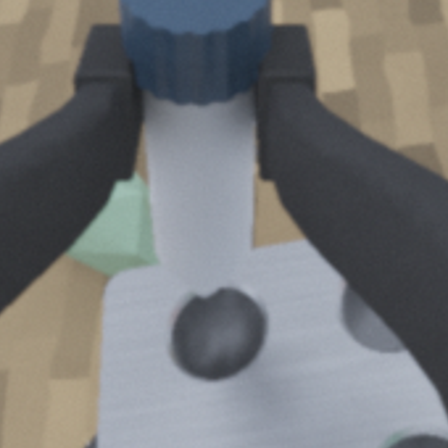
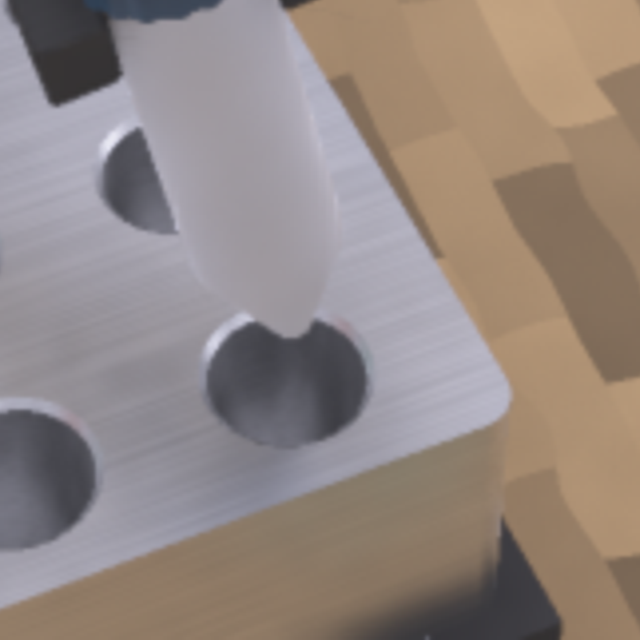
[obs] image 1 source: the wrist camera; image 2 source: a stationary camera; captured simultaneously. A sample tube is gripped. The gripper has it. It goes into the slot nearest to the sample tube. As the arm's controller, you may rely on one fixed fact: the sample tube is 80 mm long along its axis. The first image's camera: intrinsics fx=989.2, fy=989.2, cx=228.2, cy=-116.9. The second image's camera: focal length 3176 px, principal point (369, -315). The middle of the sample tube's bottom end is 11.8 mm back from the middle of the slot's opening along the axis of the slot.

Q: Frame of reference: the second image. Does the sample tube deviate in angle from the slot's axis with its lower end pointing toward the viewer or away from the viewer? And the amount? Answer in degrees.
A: 2° away
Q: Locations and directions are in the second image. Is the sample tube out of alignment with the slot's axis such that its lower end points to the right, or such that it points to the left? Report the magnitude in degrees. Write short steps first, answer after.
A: Lower end at (292, 322)
50 mm back along its center line: (200, 37)
If it were straight, that would be at (294, 16)
The difference has a component of 93.4 px to the left
At about 9.75 px/mm, that's 93.4 / 9.75 = 9.6 mm
Its top leans asin(9.6 / 50) = 11° that way, so its lower end points to the right
Final answer: 11° right
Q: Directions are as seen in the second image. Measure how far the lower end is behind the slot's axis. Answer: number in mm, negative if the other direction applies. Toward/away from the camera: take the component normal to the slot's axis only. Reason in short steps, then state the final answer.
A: The second image: lower end at (292, 322), slot at (286, 373)
The first image: lower end at (204, 285), slot at (216, 328)
Let g be the gap along the axis, d the offset away from the second image's camera, and s the offset to the right in the second image
s ≈ 0.7 mm
In the second image it looks 5.7 mm out along the axis: 0.6 g + 0.8 d = 5.7
In the first image it looks 7.7 mm out along the axis: 0.52 g - 0.65 d + 0.56 s = 7.7
Solving: g = 11.9 mm, d = -1.8 mm
Final answer: -1.8
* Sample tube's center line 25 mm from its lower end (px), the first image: (202, 207)
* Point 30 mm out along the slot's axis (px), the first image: (182, 238)
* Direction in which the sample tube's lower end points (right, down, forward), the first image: [0.00, 0.79, 0.62]
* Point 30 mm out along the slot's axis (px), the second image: (287, 204)
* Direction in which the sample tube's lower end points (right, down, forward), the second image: [0.17, 0.72, 0.68]
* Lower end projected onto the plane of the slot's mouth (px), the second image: (292, 386)
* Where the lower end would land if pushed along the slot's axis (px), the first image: (217, 319)
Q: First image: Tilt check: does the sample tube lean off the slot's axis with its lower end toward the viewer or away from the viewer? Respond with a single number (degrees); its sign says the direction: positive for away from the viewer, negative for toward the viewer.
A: 5
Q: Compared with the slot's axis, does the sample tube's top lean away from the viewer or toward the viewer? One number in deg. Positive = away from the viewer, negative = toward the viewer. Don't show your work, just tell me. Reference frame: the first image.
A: -5
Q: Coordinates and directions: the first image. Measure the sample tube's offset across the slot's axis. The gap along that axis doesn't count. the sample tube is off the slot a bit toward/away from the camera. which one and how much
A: away, 1.8 mm
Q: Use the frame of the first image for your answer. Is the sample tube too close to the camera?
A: No.
